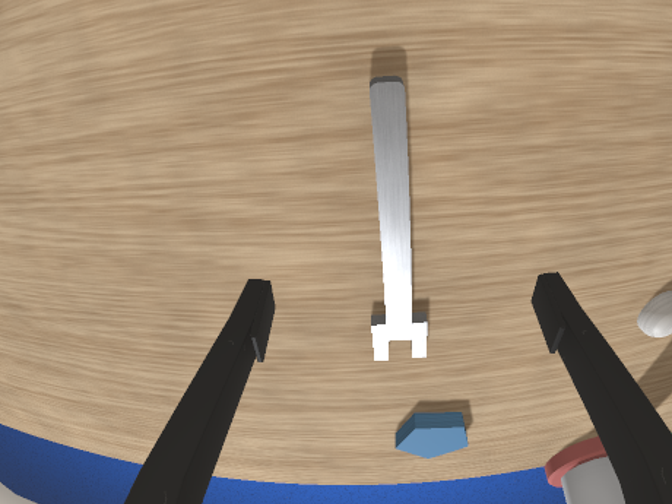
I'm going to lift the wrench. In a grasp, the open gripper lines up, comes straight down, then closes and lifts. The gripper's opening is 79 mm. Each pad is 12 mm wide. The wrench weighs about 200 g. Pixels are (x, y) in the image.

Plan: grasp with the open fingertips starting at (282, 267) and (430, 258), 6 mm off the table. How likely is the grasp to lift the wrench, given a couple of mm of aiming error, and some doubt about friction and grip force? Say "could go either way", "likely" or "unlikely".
could go either way
